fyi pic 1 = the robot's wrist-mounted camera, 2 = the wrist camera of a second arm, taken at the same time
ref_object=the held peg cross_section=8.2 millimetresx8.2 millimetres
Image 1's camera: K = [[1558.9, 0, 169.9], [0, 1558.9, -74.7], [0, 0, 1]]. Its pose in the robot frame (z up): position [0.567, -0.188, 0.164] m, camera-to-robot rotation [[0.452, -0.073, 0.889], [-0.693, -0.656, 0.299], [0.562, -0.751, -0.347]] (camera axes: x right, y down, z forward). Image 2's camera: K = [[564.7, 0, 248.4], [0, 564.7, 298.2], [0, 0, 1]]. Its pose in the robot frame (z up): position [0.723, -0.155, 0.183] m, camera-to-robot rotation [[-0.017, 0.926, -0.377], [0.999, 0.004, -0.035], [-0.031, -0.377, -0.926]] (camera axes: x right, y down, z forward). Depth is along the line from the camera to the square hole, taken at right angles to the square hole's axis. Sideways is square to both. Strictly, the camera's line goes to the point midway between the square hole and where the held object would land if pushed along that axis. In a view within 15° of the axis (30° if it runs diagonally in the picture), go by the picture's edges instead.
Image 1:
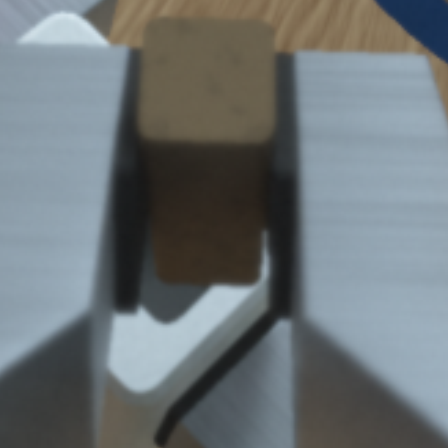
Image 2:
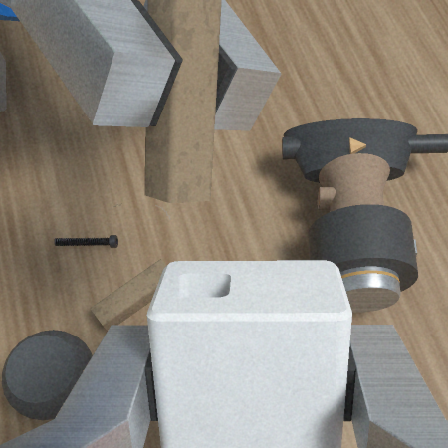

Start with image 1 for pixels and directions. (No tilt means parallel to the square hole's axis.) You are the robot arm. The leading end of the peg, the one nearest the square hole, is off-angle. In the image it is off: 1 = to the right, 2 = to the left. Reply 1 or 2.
1
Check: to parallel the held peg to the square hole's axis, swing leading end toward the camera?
yes
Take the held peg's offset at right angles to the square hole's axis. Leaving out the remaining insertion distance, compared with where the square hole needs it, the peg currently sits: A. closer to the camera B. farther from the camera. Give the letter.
A
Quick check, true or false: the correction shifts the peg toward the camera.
False
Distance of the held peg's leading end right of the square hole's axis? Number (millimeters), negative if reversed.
3
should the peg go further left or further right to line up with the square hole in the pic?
further left
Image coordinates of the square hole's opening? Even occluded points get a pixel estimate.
(165, 256)
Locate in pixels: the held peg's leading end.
(210, 233)
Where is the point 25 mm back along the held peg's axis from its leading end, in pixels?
(208, 105)
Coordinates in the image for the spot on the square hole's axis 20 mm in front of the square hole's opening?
(199, 166)
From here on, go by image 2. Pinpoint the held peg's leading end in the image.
(177, 197)
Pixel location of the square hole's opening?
(203, 284)
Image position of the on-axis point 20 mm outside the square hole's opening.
(196, 168)
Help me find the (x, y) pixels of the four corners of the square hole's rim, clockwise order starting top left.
(179, 273), (231, 273), (229, 297), (171, 297)
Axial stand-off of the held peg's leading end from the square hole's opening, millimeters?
15 mm
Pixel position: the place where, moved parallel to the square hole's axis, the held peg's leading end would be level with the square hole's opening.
(183, 281)
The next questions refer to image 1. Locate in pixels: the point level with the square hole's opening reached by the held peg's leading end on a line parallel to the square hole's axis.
(183, 295)
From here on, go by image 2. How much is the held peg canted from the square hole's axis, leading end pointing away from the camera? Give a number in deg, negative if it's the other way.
-7
